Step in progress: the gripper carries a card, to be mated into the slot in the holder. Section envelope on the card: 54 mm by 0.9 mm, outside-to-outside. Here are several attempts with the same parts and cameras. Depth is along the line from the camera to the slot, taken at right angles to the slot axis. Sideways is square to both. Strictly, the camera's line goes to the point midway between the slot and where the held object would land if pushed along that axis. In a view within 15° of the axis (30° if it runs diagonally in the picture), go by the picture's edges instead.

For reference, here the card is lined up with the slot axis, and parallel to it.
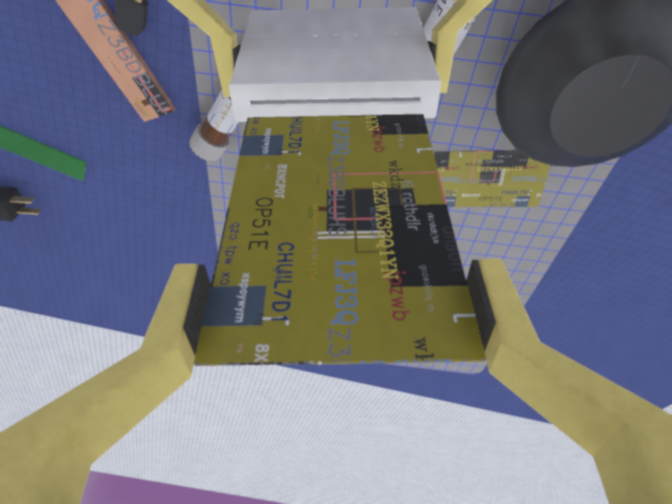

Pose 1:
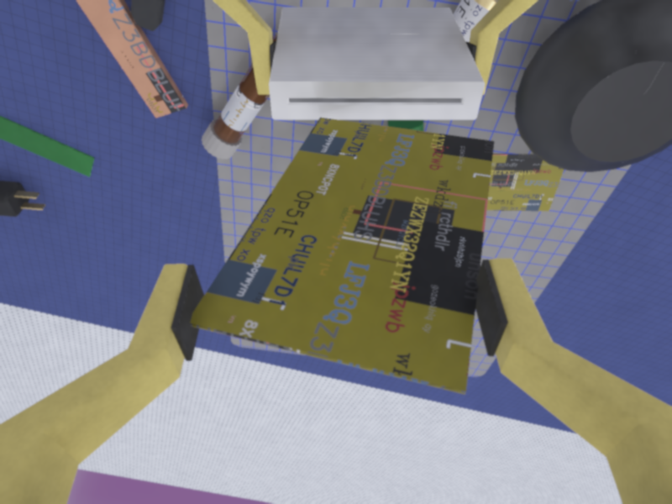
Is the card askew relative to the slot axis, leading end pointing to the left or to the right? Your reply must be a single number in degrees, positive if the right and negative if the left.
16.0
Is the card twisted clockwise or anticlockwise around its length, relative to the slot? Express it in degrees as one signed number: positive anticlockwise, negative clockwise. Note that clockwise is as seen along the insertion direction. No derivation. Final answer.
1.3
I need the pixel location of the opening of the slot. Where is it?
(375, 101)
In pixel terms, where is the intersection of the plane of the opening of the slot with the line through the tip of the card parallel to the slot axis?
(400, 113)

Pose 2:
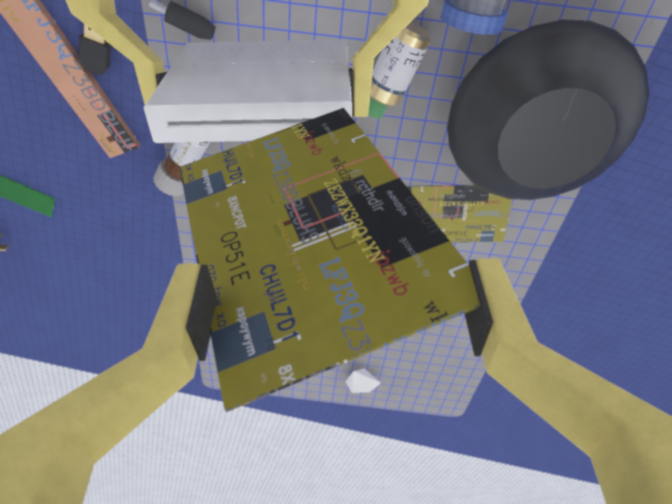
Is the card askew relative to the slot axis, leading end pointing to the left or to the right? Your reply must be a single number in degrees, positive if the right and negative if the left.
-17.6
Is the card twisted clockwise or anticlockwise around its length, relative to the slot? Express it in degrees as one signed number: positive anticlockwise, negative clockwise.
11.0
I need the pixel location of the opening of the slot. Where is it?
(250, 122)
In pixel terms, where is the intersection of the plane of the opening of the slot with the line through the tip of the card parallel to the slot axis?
(266, 122)

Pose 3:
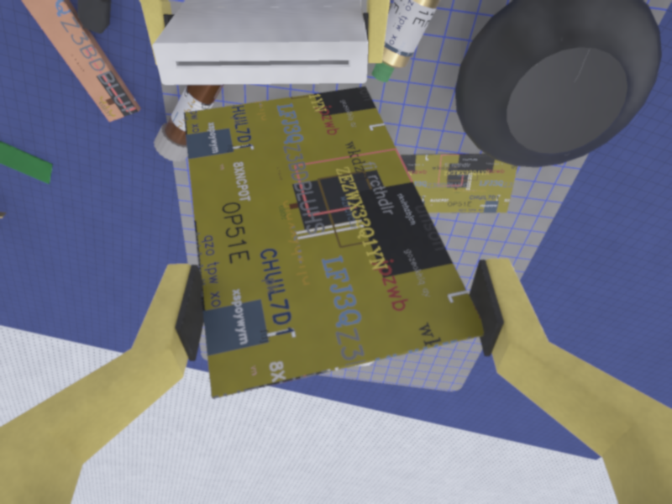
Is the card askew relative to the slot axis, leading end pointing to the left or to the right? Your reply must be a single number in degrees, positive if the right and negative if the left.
-15.6
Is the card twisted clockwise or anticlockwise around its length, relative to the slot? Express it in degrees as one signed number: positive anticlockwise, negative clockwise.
0.8
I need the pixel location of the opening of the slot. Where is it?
(262, 63)
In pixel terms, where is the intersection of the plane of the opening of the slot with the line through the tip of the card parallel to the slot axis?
(281, 75)

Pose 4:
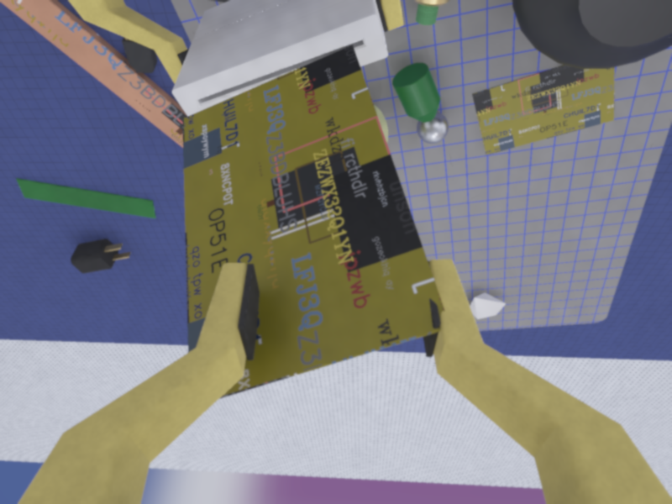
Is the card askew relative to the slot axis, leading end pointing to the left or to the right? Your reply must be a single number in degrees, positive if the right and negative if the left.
-11.6
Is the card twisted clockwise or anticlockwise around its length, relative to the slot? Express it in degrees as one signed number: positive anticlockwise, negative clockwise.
0.3
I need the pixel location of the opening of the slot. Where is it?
(277, 74)
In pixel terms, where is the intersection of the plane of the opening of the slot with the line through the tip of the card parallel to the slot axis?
(267, 68)

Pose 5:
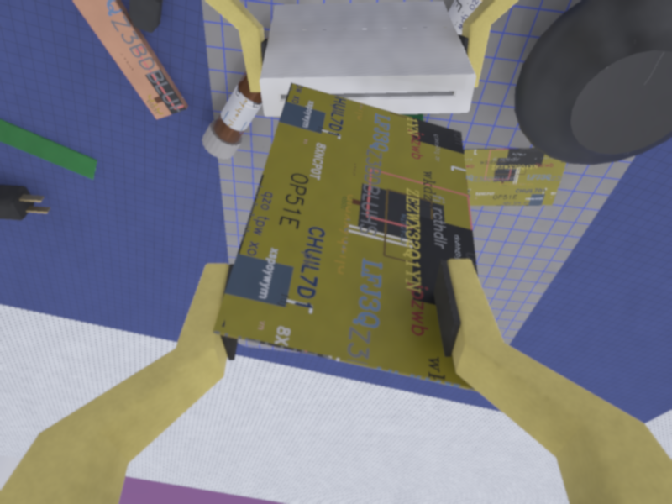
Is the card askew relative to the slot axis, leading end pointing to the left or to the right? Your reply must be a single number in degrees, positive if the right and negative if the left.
6.7
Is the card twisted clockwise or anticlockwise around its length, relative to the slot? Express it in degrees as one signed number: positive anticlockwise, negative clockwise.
-15.5
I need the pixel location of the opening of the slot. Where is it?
(367, 96)
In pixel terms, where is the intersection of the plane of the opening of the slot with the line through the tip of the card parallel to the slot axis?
(375, 95)

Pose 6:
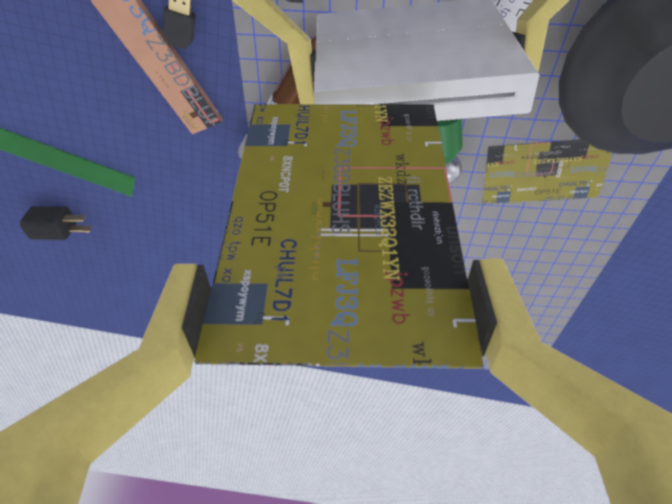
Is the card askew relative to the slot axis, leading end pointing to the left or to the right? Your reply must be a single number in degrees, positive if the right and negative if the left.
2.5
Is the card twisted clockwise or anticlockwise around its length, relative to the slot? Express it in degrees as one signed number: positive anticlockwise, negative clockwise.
-4.1
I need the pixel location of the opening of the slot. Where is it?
(424, 102)
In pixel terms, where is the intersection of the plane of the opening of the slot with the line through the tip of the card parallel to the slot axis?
(343, 102)

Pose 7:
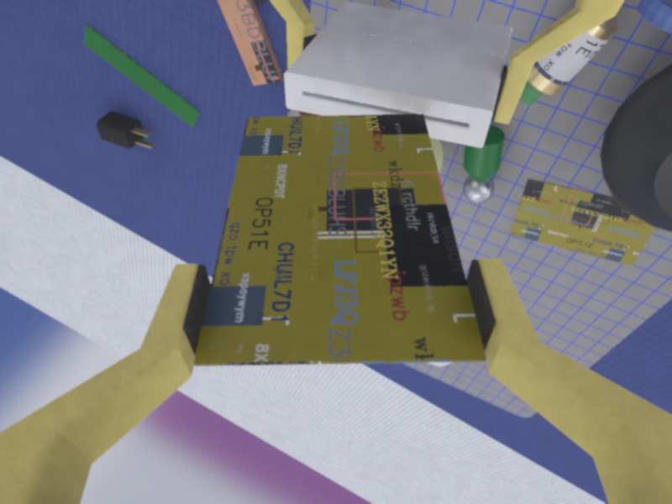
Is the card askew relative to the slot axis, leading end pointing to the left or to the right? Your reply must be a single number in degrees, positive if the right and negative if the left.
-17.2
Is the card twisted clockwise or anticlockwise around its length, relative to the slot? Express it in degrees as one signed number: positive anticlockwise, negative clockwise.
1.9
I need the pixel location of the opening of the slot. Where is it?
(381, 109)
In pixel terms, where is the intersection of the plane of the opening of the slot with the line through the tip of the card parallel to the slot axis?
(345, 100)
